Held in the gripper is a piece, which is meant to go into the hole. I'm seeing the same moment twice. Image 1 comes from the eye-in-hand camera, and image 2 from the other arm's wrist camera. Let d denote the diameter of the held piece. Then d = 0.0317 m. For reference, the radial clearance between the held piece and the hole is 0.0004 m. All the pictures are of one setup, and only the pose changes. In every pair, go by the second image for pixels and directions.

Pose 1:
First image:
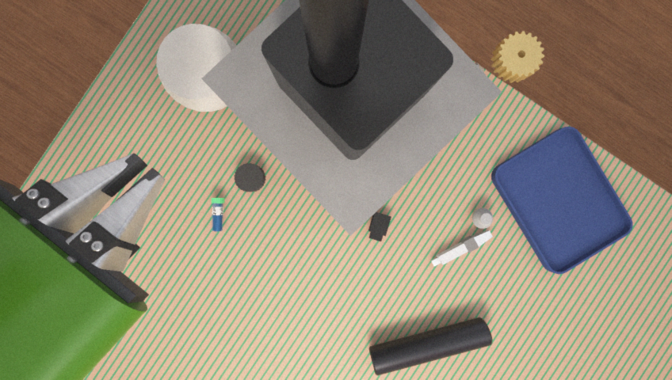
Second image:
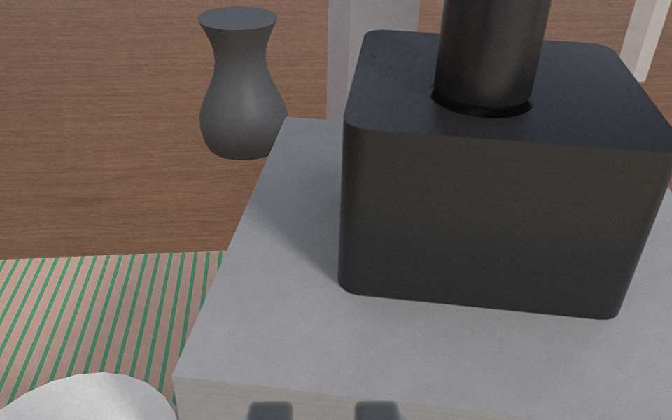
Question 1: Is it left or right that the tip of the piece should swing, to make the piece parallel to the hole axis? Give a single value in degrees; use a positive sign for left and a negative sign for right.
0

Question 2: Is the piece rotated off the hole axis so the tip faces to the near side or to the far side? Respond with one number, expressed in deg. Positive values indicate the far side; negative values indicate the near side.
0

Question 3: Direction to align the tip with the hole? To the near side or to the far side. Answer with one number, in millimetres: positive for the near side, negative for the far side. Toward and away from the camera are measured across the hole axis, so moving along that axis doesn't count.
0.0
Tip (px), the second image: (481, 92)

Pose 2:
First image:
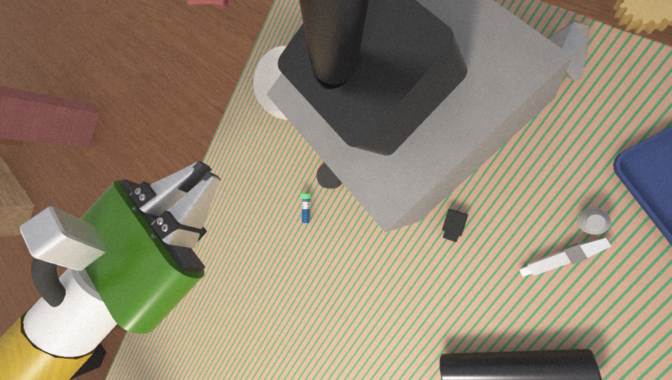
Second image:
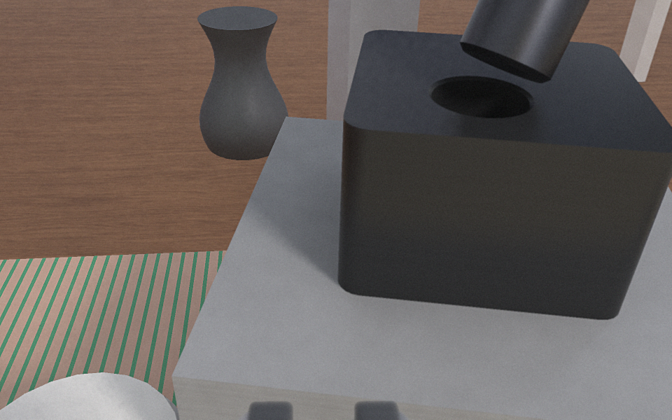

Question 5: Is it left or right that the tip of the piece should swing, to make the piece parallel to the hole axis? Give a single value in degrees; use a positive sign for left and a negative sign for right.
-15

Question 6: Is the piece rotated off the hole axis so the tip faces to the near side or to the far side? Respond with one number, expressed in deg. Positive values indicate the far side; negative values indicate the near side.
-25

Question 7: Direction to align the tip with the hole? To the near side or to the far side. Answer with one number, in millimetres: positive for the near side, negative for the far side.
3.4
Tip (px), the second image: (502, 66)

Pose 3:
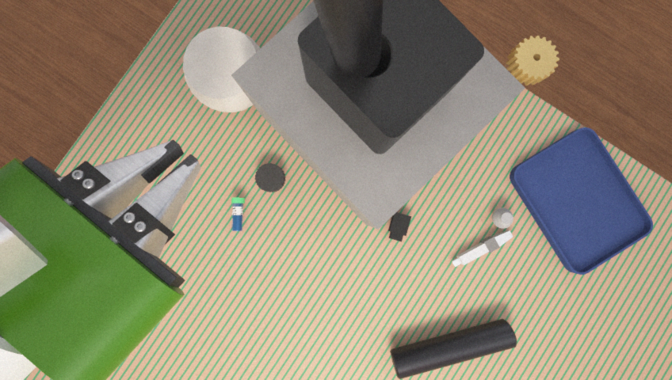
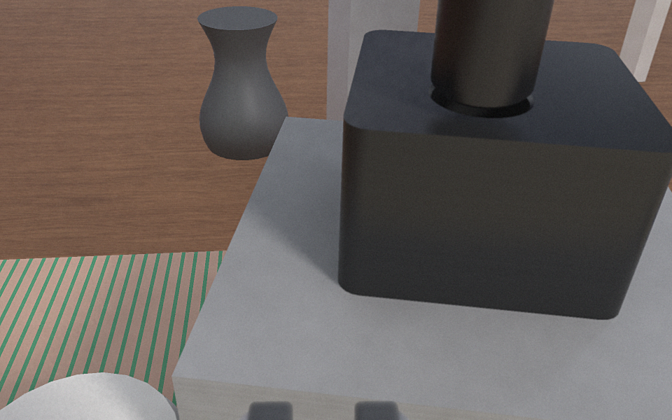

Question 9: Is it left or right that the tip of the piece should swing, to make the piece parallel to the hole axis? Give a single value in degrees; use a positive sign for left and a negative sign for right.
0

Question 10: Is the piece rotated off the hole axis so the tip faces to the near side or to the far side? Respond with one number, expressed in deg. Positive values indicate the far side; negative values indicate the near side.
9

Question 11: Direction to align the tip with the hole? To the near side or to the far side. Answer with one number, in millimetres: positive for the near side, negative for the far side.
-10.0
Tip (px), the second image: (481, 84)

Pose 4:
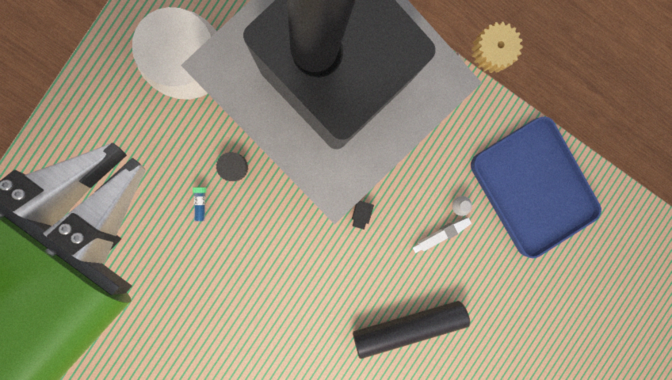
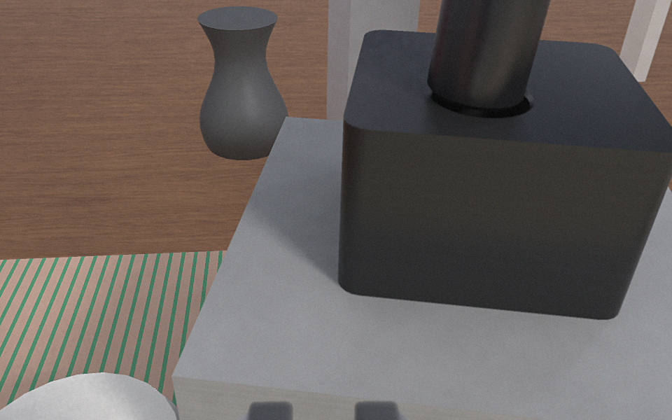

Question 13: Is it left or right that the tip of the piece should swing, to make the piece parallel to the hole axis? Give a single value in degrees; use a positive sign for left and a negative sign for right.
-3

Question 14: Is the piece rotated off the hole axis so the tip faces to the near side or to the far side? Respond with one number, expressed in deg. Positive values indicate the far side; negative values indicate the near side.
-1

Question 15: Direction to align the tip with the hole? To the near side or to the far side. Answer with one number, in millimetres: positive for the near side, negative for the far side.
-1.1
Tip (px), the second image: (473, 93)

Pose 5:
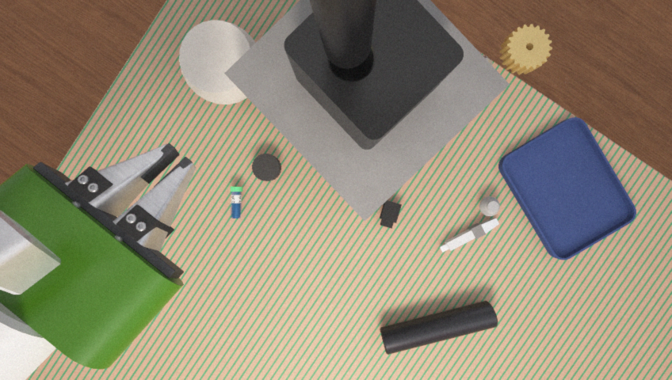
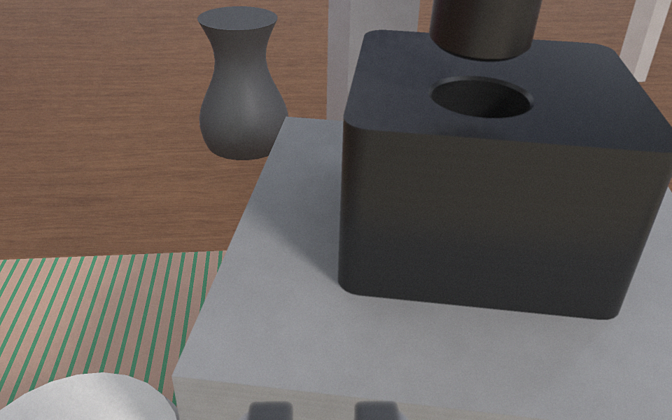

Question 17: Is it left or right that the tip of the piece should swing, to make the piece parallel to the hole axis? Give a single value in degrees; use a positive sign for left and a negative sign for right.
-1

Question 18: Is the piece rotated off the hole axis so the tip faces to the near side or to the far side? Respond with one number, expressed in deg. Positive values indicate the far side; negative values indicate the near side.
5

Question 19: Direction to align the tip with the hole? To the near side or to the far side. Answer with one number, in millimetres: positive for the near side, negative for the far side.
-1.6
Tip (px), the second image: (478, 42)

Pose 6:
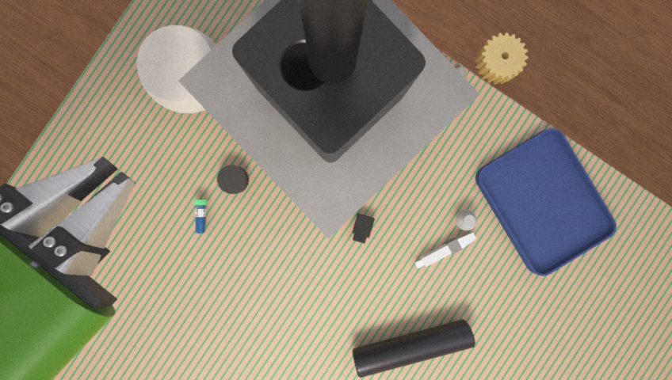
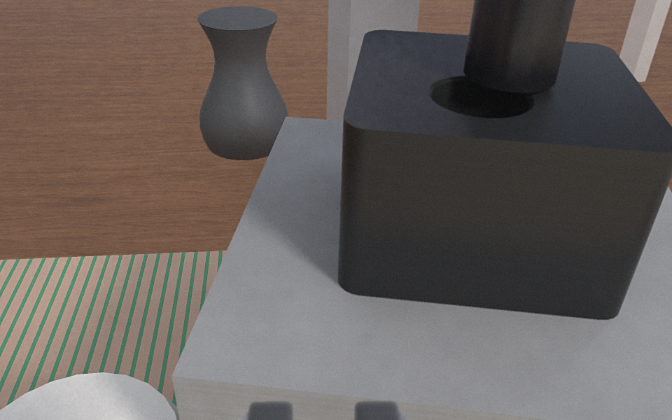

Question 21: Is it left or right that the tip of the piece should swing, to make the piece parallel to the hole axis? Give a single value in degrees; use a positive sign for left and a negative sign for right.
0

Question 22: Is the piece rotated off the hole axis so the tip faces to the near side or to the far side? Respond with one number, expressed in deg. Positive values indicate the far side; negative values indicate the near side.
0

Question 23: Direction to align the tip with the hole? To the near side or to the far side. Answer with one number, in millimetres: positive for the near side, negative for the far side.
17.0
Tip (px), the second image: (508, 79)
